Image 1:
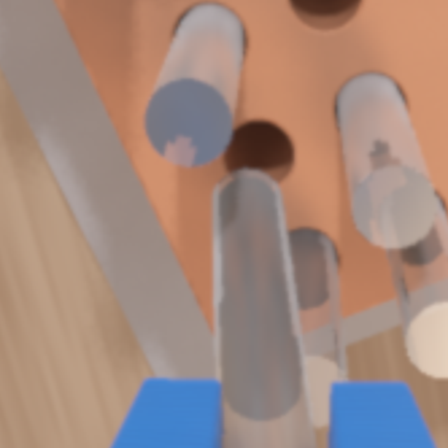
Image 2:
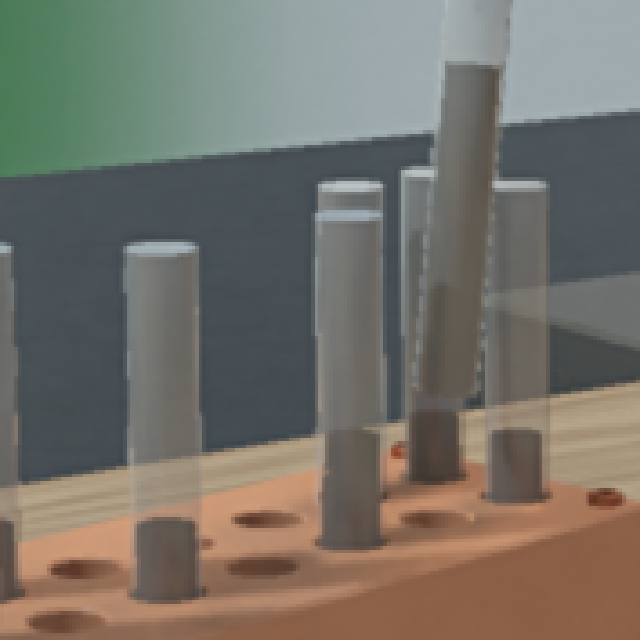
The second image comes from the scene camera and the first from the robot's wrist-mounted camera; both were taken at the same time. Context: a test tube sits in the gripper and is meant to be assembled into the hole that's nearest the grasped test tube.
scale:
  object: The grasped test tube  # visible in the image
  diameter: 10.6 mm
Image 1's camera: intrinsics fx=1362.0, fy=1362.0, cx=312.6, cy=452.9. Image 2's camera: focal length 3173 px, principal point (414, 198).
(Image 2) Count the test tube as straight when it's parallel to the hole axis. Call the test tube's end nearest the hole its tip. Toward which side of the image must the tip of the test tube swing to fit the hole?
Right

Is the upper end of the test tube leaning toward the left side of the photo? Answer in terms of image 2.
No

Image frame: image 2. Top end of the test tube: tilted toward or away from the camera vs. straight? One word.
away

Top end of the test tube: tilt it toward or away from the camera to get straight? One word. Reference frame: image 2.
toward

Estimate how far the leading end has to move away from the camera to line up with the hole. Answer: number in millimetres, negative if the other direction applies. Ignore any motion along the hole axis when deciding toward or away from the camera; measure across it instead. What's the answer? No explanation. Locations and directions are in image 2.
+0.8

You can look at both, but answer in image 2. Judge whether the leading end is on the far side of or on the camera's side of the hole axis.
camera's side
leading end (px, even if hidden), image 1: (247, 200)
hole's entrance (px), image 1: (259, 156)
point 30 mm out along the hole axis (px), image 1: (255, 211)
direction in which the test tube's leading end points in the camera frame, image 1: [-0.07, -0.56, 0.83]
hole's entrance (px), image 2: (435, 517)
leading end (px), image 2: (445, 393)
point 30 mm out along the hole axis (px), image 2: (434, 336)
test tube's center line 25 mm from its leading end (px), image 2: (458, 239)
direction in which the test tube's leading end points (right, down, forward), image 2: [-0.08, 0.99, 0.07]
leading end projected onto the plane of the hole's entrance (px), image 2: (445, 518)
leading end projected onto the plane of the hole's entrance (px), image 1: (250, 163)
